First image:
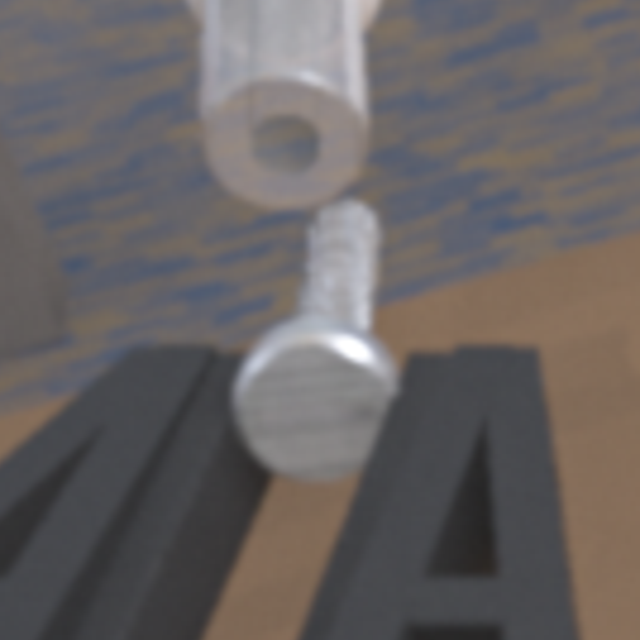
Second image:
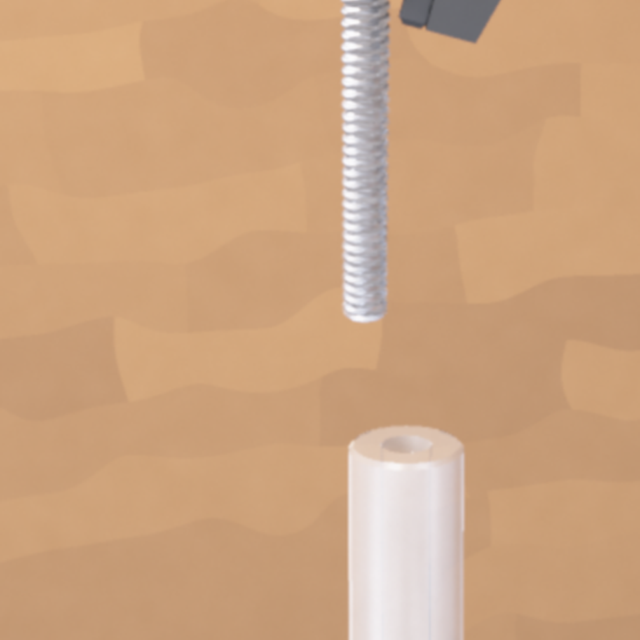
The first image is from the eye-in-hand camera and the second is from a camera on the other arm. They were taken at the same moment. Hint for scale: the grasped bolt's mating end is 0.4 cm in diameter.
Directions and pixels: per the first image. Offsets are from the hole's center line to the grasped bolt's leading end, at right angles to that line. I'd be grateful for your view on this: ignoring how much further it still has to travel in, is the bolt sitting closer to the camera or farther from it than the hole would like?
closer

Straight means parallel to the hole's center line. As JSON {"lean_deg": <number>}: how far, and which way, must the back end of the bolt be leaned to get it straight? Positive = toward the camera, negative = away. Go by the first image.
{"lean_deg": -15.8}

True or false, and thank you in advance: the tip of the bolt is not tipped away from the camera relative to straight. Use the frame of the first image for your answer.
False

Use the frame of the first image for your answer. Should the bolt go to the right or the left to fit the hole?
It should go to the left.

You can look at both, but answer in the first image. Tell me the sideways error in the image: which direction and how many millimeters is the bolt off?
Right, 3.5 mm

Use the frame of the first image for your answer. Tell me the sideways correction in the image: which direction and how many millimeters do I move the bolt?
Left, 3.5 mm

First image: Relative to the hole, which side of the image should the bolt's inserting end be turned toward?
Left
